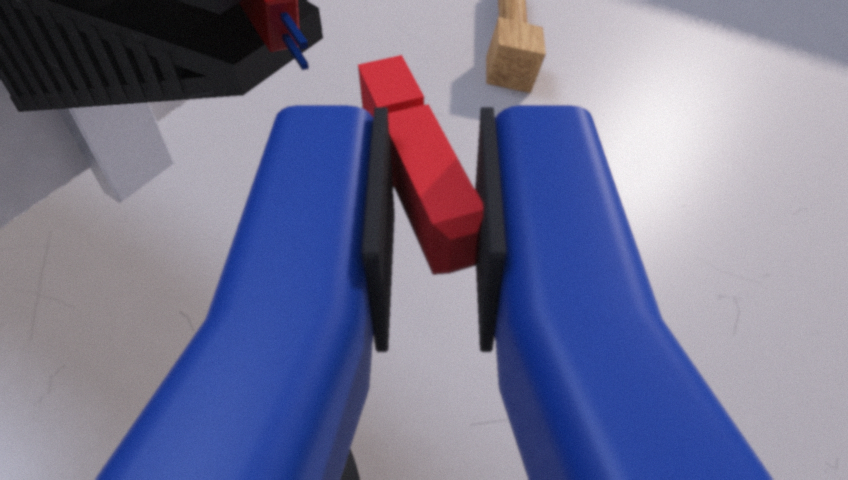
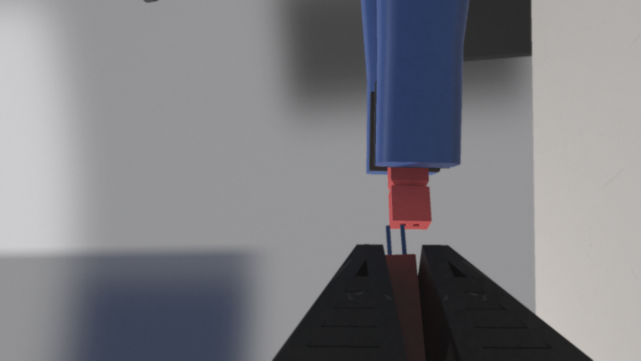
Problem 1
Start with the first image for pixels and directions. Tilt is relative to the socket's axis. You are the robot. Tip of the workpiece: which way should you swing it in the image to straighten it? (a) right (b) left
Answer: b

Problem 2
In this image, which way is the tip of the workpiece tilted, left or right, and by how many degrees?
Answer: Right, 7.9 degrees

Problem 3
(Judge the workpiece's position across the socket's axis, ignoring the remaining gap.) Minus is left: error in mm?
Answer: -6 mm

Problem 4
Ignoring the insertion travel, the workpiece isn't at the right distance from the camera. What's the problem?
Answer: It's too close to the camera.

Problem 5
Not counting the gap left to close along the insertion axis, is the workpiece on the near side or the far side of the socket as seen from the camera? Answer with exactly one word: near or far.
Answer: near

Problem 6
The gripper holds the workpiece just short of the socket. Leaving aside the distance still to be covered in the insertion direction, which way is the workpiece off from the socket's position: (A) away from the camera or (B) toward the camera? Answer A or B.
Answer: B
